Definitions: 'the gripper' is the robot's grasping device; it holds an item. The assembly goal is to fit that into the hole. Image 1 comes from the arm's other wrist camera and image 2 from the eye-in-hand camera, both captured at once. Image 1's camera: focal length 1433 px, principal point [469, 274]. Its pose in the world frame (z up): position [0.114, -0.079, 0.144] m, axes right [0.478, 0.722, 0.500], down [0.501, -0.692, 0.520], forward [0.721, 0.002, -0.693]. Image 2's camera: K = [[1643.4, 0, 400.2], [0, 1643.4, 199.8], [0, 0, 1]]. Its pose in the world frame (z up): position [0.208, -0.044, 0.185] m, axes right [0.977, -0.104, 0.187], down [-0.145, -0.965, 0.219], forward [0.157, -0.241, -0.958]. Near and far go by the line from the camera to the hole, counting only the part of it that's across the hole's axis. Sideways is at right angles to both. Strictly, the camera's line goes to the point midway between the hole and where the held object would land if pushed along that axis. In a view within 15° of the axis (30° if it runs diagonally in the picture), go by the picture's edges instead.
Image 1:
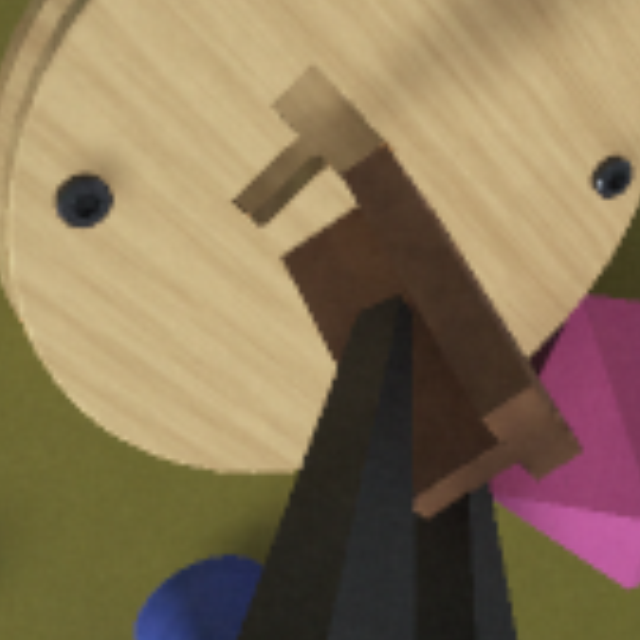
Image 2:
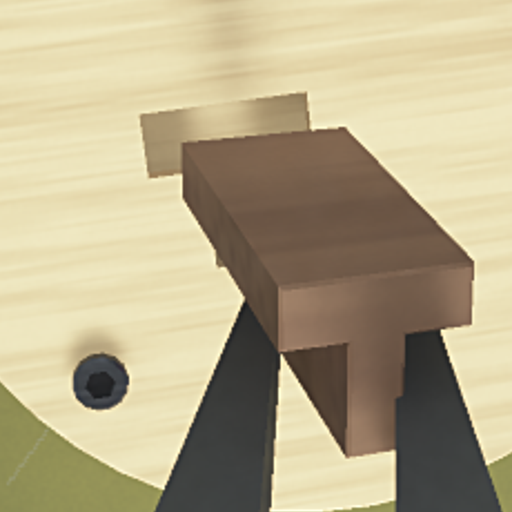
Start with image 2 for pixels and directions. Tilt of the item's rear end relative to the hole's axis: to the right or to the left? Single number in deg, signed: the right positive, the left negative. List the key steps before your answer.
Leading end at [264, 211]
30 mm back along its center line: [357, 339]
If it were straight, that would be at [302, 292]
The difference has a component of 55.8 px to the right
At about 11.7 px/mm, that's 55.8 / 11.7 = 4.8 mm
Its rear end leans asin(4.8 / 30) = 9° that way, so its leading end points to the left
Final answer: 9
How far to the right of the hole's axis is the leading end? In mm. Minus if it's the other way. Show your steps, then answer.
Leading end at [264, 211], hole at [234, 184]
Gap along the axis ≈ 11.8 mm
Pushed straight in, it lands at [252, 187]
Its miss has a component of 18.1 px to the right
Scale that way ≈ 9.25 px/mm
Offset = 18.1 / 9.25 = 2.0 mm
Final answer: 2.0
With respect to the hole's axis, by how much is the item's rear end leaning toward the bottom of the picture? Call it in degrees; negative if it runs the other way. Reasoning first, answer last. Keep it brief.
Leading end at [264, 211]
30 mm back along its center line: [357, 339]
If it were straight, that would be at [302, 292]
The difference has a component of 52.9 px toward the bottom of the picture
At about 11.32 px/mm, that's 52.9 / 11.32 = 4.7 mm
Its rear end leans asin(4.7 / 30) = 9° that way, so its leading end points toward the top of the picture
Final answer: 9
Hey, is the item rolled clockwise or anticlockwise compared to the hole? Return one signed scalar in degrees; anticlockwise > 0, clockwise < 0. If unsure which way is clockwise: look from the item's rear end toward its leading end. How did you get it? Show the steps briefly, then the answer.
Across its leading end, its midline runs from [182, 220] to [343, 202]
Matched to the hole, that would run from [183, 227] to [342, 196]
So it's rolled about 5° clockwise
Final answer: -5
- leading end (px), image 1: [351, 224]
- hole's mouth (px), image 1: [301, 161]
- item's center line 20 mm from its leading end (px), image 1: [425, 354]
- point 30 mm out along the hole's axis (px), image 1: [424, 298]
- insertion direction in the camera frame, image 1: [-0.50, -0.52, 0.69]
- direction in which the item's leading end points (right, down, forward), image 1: [-0.43, -0.70, 0.57]
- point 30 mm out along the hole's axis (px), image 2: [264, 254]
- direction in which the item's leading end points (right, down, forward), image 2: [-0.34, -0.36, 0.87]
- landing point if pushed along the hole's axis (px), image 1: [307, 174]
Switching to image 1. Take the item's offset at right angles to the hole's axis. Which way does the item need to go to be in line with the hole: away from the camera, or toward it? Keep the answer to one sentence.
It needs to go toward the camera.
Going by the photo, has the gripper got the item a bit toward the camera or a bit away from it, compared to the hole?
A bit away from the camera, 1.9 mm.
